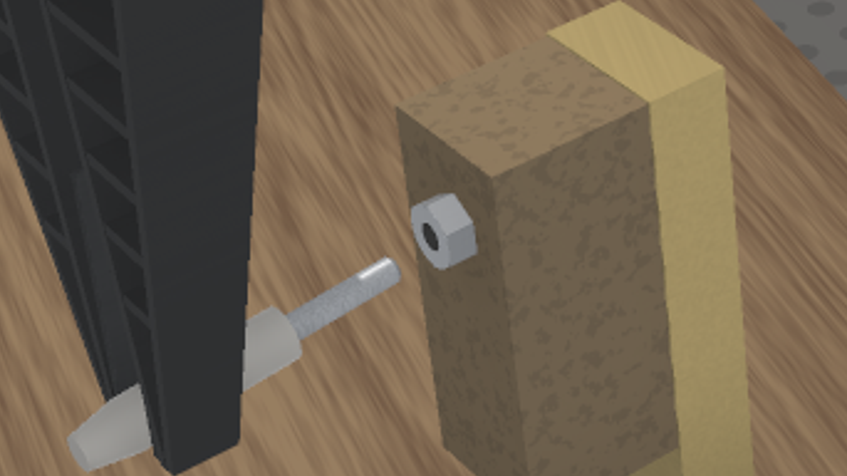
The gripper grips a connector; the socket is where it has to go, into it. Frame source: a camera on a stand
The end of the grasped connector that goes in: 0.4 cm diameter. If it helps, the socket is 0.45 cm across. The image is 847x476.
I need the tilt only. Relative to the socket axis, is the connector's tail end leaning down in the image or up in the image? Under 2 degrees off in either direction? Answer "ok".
down
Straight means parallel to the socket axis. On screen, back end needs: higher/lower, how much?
Higher, 4°
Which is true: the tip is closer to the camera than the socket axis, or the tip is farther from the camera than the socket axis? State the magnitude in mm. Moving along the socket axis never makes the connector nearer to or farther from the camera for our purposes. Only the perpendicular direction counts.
1.8 mm closer
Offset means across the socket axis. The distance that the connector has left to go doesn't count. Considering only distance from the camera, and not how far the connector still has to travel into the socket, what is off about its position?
It is too close to the camera
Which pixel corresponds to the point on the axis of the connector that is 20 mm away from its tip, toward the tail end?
(272, 340)
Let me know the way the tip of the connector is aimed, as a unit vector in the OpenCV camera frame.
[0.71, -0.40, 0.58]
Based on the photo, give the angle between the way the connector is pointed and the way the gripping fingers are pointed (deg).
94
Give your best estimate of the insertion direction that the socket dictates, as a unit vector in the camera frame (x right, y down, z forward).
[0.74, -0.33, 0.58]
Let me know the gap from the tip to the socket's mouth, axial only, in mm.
7.4
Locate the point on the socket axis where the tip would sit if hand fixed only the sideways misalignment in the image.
(385, 258)
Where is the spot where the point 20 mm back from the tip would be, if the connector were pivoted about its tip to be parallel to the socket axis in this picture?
(266, 329)
